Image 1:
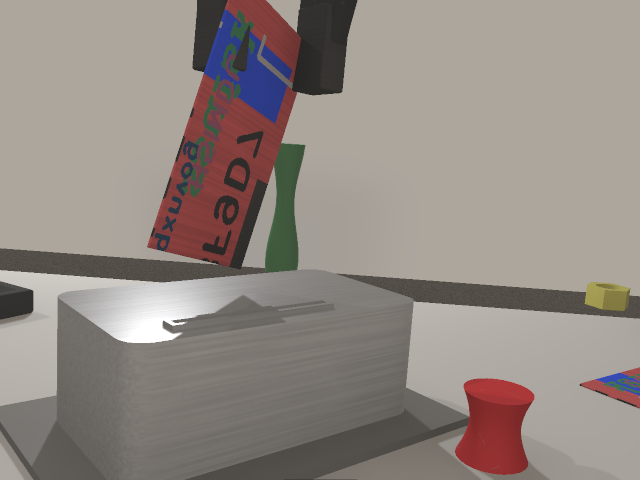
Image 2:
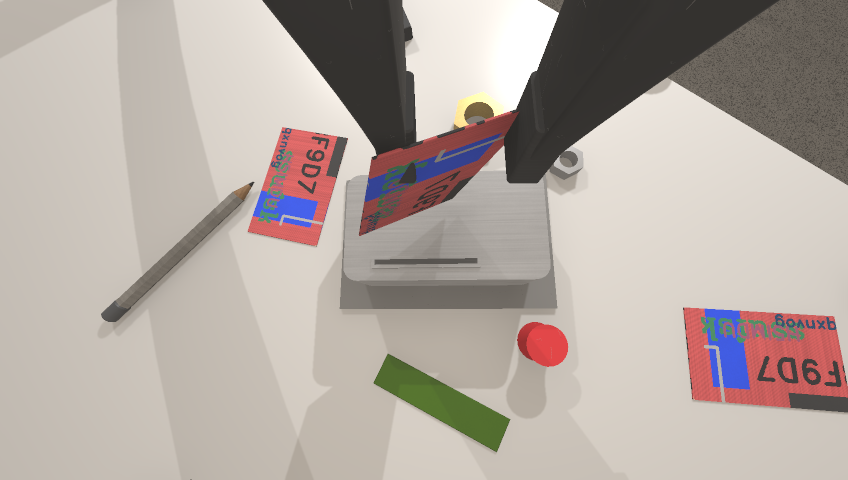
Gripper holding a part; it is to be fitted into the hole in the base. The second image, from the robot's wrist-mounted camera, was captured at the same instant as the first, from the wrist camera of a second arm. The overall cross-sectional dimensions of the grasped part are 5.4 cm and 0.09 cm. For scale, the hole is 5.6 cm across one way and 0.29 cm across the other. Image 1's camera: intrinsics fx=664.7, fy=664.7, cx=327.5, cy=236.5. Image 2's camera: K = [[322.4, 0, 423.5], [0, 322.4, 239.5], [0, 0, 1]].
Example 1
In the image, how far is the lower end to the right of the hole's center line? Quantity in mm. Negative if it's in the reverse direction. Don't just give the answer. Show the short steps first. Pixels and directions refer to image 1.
Lower end at (198, 259), hole at (255, 310)
Gap along the axis ≈ 12.7 mm
Pushed straight in, it lands at (197, 297)
Its miss has a component of 58.3 px to the left
Scale that way ≈ 3.14 px/mm
Offset = 58.3 / 3.14 = 18.6 mm
Answer: -18.6

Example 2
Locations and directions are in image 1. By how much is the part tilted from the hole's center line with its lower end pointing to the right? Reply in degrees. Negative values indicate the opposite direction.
-15

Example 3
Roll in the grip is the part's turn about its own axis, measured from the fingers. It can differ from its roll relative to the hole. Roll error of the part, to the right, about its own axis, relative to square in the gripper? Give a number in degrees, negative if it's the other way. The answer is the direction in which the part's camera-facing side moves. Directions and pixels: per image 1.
26

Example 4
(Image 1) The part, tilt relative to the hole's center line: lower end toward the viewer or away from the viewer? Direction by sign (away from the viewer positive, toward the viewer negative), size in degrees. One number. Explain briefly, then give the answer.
If it were straight, the part would be seen about 79° from end-on
It's seen about 88° from end-on
Its top leans 88 - 79 = 9° away from the viewer, so its lower end points toward the viewer
Answer: -9

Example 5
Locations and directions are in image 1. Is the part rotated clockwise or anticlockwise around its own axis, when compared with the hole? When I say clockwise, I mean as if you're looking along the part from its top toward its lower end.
Anticlockwise

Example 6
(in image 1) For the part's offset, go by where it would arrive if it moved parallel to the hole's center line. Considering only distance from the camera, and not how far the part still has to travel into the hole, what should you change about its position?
Move it closer to the camera

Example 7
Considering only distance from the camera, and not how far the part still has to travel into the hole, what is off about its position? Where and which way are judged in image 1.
It is too far from the camera

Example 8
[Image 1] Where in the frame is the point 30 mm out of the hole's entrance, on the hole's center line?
(260, 216)

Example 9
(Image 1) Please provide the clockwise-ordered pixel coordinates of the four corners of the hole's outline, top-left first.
(170, 320), (321, 300), (327, 302), (175, 323)

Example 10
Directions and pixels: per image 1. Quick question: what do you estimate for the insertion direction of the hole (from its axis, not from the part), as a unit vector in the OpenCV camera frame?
[-0.07, 0.99, 0.15]

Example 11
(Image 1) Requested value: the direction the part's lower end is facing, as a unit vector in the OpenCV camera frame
[-0.30, 0.95, -0.05]

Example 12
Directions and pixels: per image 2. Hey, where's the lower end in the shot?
(407, 216)

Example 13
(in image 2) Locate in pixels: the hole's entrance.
(425, 261)

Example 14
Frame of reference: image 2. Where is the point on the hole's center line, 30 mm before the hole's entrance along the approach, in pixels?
(420, 251)

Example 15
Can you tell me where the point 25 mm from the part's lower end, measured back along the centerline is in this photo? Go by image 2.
(417, 200)

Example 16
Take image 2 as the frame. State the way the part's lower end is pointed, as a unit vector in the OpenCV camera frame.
[-0.23, 0.20, 0.95]

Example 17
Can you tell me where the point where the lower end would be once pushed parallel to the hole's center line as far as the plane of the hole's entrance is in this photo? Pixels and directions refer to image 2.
(410, 222)

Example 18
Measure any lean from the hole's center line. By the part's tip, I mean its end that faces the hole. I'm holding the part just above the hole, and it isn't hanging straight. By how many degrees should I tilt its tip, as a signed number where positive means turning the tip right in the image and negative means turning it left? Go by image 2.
18°

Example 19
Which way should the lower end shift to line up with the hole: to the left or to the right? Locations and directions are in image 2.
Right
